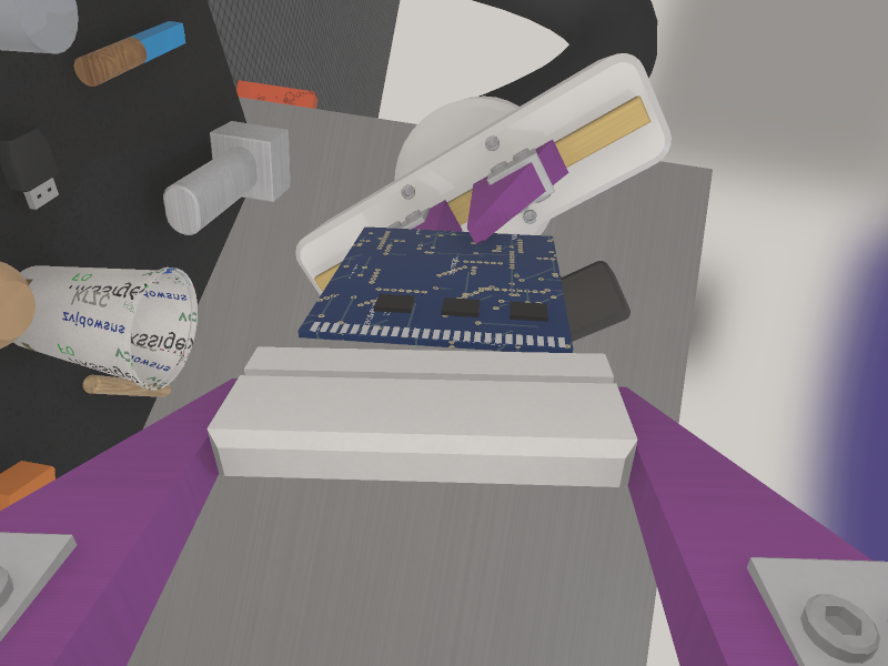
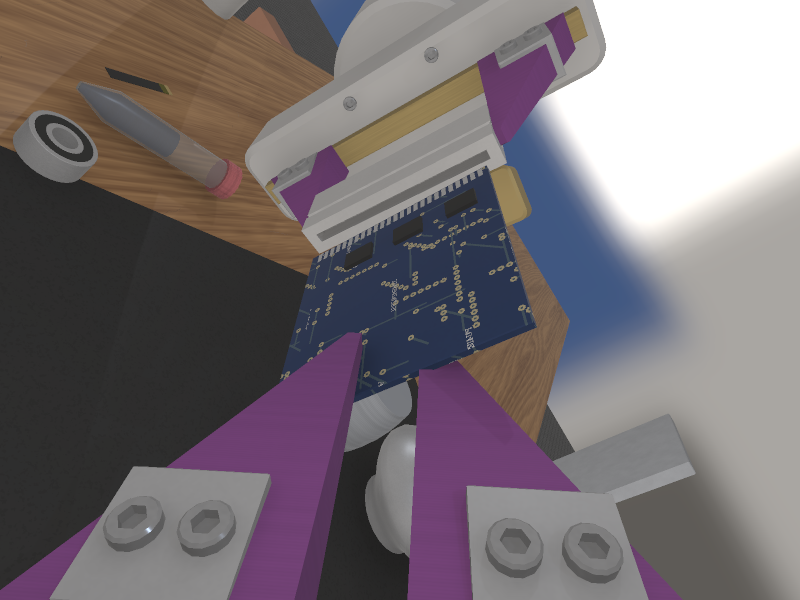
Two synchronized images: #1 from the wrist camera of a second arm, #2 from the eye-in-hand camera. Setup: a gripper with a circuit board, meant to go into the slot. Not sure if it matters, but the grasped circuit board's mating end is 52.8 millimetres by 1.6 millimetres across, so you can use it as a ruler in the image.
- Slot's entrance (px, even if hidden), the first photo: (429, 371)
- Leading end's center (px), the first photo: (432, 343)
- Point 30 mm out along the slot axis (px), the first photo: (438, 296)
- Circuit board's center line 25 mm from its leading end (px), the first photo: (445, 287)
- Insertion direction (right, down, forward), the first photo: [-0.04, 0.50, -0.86]
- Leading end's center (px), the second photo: (395, 216)
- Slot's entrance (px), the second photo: (397, 199)
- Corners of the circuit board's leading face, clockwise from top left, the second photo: (315, 257), (483, 166), (486, 171), (318, 261)
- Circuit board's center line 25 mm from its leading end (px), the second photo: (393, 270)
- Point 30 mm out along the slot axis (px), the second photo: (389, 261)
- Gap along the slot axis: 9 mm
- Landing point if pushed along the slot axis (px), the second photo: (398, 199)
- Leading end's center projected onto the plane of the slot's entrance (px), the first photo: (429, 371)

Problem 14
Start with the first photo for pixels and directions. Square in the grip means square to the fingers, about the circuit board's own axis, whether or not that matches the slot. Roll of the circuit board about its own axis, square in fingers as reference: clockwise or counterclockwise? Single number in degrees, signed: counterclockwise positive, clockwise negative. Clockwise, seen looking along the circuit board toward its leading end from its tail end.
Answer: 31.3

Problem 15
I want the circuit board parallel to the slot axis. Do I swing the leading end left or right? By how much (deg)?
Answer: 3.3° right

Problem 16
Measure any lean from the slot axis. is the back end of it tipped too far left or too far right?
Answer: right

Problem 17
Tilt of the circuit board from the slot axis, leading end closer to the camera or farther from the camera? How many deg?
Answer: 0.4° farther

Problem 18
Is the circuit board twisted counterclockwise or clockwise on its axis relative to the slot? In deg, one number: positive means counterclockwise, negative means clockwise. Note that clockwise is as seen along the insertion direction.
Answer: 1.0

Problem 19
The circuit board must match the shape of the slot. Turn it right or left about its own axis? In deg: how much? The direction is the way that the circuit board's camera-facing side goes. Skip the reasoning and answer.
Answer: 1.0° left
